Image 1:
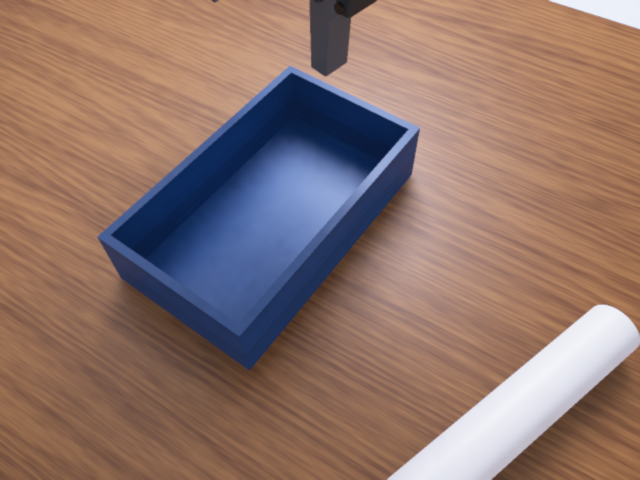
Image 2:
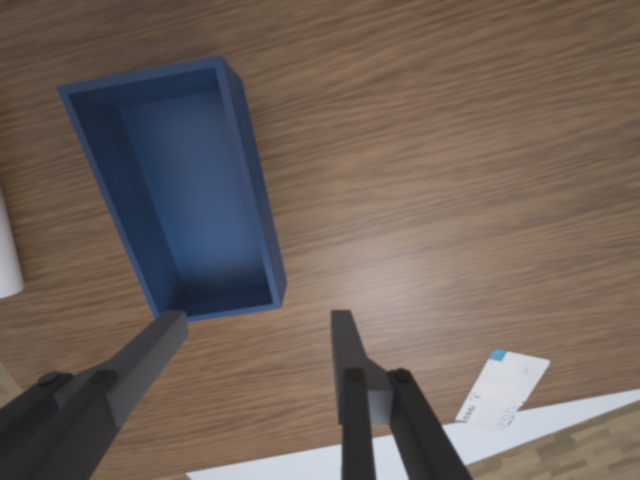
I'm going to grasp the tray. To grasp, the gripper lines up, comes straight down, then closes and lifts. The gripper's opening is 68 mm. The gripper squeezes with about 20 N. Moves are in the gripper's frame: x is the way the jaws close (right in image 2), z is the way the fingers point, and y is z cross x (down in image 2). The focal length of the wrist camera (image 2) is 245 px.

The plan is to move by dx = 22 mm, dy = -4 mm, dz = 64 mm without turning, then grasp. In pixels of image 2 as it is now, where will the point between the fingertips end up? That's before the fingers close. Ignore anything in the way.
(309, 263)

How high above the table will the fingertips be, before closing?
6 mm

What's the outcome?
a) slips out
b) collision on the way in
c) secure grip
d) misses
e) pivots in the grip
c
